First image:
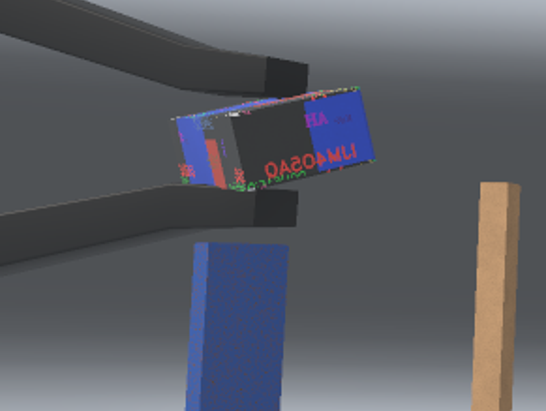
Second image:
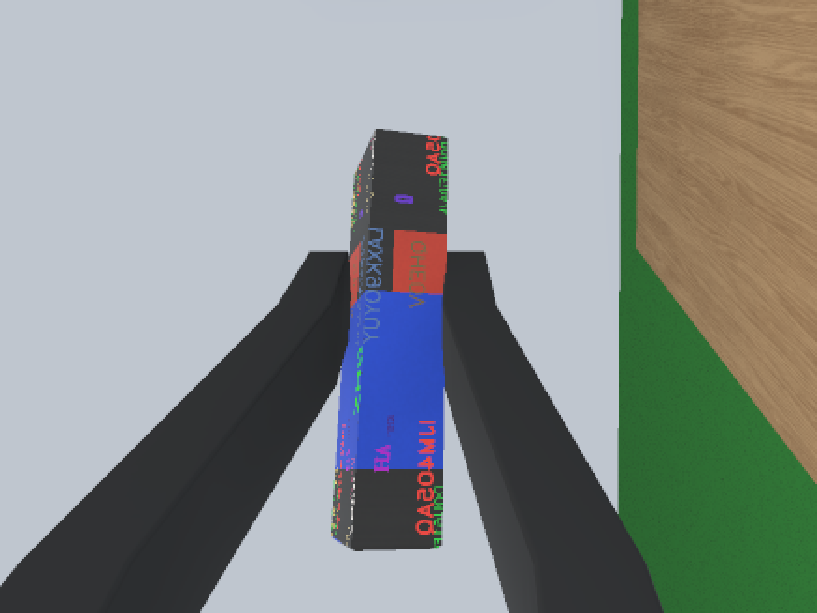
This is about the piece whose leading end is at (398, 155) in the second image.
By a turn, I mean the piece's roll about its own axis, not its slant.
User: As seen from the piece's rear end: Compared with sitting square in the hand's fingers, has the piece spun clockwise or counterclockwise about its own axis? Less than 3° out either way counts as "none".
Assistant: Clockwise

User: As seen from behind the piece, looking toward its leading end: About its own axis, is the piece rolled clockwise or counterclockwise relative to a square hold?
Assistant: Clockwise

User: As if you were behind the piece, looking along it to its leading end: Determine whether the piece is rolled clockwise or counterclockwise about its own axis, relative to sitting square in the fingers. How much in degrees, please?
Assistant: 17° clockwise

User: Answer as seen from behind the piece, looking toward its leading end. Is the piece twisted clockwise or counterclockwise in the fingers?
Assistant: Clockwise

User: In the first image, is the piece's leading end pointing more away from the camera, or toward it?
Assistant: Toward
